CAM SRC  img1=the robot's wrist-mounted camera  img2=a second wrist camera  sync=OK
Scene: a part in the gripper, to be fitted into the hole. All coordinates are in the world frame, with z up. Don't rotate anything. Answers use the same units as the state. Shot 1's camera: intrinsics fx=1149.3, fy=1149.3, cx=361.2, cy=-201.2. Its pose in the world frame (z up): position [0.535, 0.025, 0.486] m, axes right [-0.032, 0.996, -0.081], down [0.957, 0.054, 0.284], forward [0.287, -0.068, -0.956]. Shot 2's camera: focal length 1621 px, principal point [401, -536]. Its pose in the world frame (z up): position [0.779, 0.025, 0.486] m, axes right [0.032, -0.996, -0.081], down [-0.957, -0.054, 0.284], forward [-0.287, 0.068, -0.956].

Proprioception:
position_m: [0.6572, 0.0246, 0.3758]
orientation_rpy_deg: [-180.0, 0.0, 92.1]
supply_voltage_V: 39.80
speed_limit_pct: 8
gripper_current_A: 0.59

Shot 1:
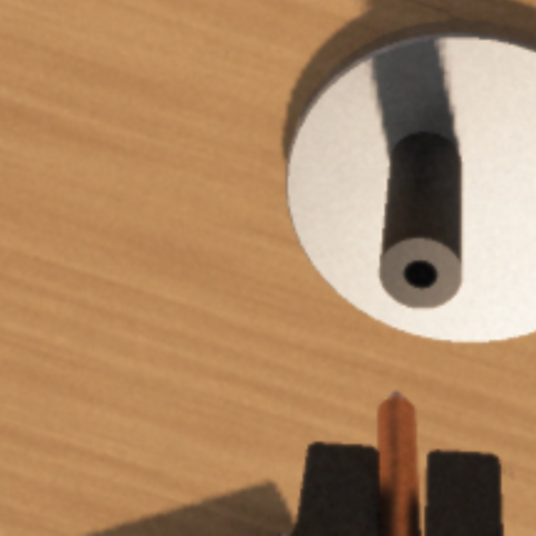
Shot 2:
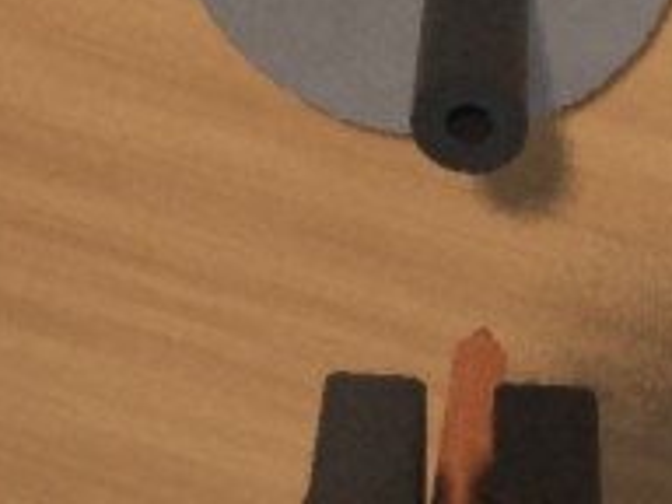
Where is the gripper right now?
[0.6572, 0.0246, 0.3758]
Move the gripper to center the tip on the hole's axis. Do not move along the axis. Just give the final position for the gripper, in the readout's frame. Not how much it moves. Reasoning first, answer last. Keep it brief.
Now at [0.6572, 0.0246, 0.3758]
Move by [0.0020, 0.0026, 0.0000]
x: 0.6572 + 0.0020 = 0.6592
y: 0.0246 + 0.0026 = 0.0272
z: 0.3758 + 0.0000 = 0.3758
=> [0.6592, 0.0272, 0.3758]
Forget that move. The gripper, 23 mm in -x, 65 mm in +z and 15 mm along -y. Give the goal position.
[0.6342, 0.0096, 0.4408]
